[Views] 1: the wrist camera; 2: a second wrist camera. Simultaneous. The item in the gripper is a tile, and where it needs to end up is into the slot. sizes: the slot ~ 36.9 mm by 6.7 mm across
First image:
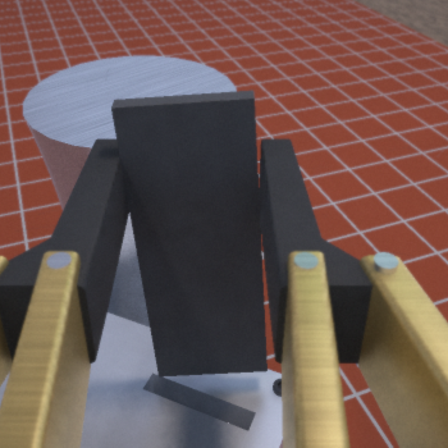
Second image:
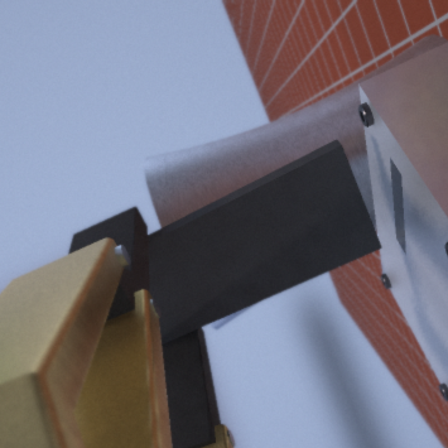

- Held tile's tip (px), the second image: (360, 195)
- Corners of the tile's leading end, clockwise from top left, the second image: (337, 138), (342, 145), (382, 248), (377, 240)
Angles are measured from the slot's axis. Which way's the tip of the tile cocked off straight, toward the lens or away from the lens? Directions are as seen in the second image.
Toward
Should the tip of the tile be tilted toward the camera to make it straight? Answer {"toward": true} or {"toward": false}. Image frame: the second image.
{"toward": false}
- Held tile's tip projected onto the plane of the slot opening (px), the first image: (213, 382)
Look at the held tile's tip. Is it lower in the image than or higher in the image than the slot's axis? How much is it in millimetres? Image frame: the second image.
Higher, 7.6 mm
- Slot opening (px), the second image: (398, 210)
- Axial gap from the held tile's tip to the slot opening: 6.9 mm
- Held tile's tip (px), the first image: (213, 368)
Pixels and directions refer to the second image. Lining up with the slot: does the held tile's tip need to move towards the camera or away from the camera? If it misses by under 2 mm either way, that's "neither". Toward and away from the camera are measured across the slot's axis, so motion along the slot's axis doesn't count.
Towards
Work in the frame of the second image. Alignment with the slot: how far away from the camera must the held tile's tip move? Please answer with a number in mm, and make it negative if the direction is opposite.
-3.4
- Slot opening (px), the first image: (198, 400)
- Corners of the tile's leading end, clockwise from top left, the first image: (160, 365), (266, 359), (267, 371), (158, 377)
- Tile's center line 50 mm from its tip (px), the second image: (199, 271)
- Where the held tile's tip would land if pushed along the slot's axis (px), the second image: (385, 185)
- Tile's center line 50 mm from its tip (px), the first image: (199, 246)
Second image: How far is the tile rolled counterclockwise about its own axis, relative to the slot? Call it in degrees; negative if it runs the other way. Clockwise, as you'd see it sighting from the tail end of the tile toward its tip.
23
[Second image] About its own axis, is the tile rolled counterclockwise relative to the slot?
Yes
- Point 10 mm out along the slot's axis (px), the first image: (197, 380)
